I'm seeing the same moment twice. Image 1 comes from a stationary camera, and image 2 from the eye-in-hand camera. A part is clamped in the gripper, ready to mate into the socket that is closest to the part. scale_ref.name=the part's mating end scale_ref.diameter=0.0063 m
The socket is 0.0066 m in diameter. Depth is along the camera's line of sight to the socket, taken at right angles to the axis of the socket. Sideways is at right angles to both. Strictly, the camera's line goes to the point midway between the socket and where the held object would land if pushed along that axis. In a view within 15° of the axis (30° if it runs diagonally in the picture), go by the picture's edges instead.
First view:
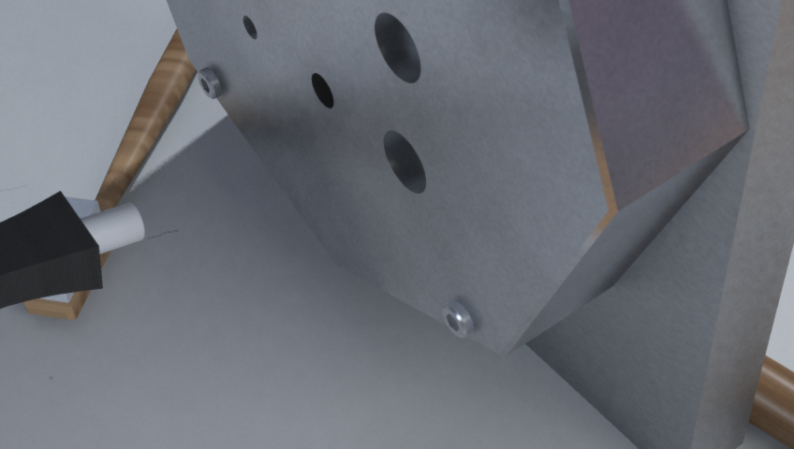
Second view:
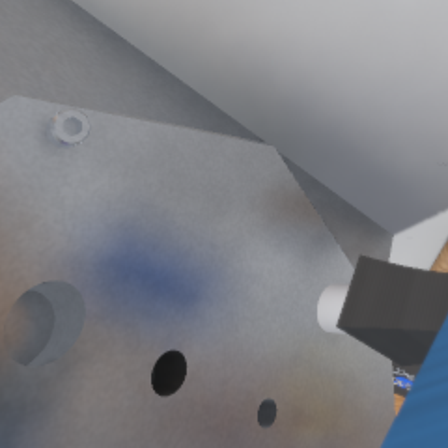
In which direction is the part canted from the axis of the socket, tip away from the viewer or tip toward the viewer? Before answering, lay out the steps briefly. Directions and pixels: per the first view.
Tip at (136, 220)
10 mm back along its center line: (77, 240)
If it were straight, that would be at (80, 250)
The difference has a component of 0.8 px toward the viewer
At about 1.17 px/mm, that's 0.8 / 1.17 = 0.7 mm
Its back end leans asin(0.7 / 10) = 4° that way, so its tip points away from the viewer
Final answer: away

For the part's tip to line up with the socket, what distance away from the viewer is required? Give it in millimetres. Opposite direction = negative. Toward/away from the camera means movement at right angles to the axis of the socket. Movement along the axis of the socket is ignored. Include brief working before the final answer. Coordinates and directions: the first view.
The first view: tip at (136, 220), socket at (322, 90)
The second view: tip at (332, 307), socket at (169, 372)
Let g be the gap along the axis, d the offset away from the first view's camera, and s the offset downward in the first view
s ≈ 4.9 mm
In the first view it looks 35.8 mm out along the axis: 0.92 g + 0.39 d = 35.8
In the second view it looks 20.8 mm out along the axis: 0.55 g + 0.77 d - 0.31 s = 20.8
Solving: g = 38.2 mm, d = 1.7 mm
Final answer: -1.7
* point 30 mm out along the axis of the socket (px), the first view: (169, 169)
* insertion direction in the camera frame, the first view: [0.80, -0.46, 0.39]
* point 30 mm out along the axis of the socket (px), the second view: (294, 354)
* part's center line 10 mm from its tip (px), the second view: (385, 311)
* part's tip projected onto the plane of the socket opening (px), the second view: (170, 338)
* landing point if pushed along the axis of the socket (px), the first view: (332, 117)
